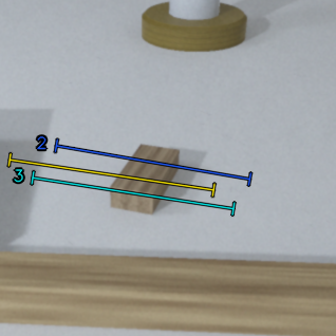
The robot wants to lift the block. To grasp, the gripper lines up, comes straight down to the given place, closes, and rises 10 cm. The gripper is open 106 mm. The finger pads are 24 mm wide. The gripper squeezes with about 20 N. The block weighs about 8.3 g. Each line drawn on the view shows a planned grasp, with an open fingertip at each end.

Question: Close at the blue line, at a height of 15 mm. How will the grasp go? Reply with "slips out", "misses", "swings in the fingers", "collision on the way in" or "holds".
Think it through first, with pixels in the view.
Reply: Open fingertips: (56, 145) and (249, 179)
Way in: clear.
Between the pads: nothing. They close 3 mm short of it.
Answer: misses
